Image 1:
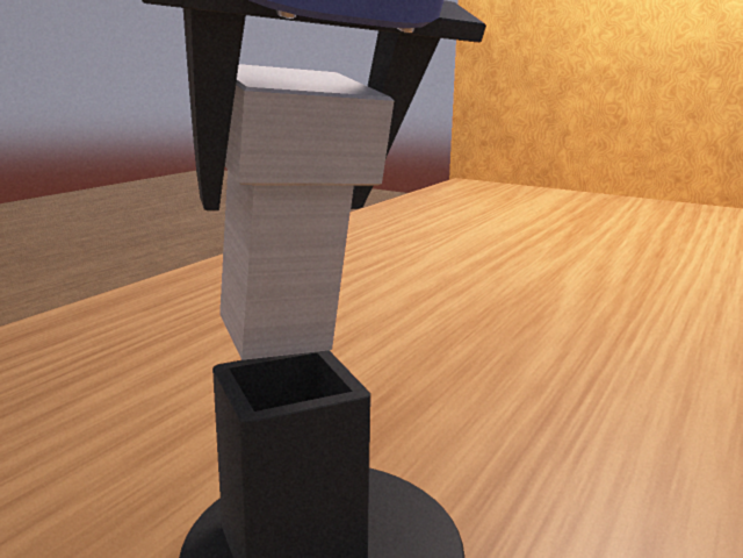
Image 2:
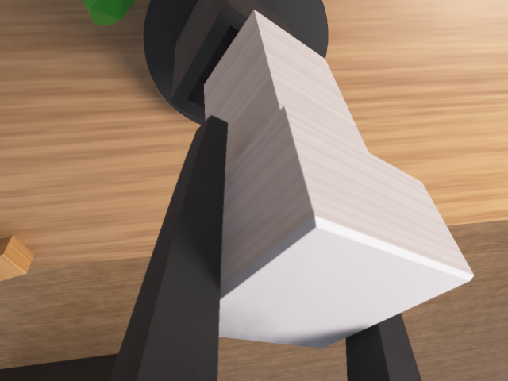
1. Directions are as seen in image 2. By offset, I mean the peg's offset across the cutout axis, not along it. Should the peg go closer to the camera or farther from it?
Farther
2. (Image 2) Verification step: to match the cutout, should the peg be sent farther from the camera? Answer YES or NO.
YES
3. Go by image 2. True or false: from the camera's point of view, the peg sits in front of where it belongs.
True
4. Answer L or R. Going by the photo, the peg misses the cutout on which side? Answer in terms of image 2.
R
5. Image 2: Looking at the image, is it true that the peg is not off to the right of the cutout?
No
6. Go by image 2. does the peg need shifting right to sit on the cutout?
no
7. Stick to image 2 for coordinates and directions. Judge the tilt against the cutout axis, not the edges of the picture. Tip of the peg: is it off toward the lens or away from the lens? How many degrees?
Toward the lens, 8°
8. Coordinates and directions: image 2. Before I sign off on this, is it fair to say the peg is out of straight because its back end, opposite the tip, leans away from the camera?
Yes
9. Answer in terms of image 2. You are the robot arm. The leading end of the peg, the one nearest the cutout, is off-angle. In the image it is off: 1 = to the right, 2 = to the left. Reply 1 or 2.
1
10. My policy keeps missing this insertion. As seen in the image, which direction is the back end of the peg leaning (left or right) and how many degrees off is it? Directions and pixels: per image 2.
Left, 4 degrees
